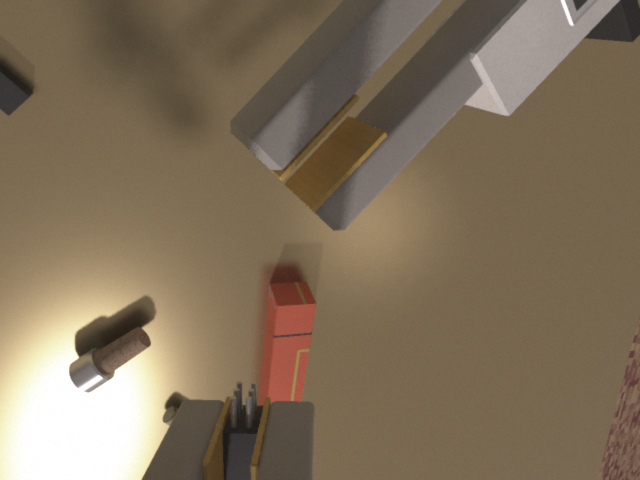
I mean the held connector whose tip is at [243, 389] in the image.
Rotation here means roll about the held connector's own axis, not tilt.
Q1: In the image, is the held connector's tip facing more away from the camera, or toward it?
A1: toward
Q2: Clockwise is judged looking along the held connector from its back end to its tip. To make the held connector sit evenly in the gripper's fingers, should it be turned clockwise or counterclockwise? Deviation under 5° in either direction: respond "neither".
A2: neither
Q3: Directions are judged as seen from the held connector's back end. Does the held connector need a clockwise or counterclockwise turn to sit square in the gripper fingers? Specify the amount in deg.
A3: clockwise, 2°
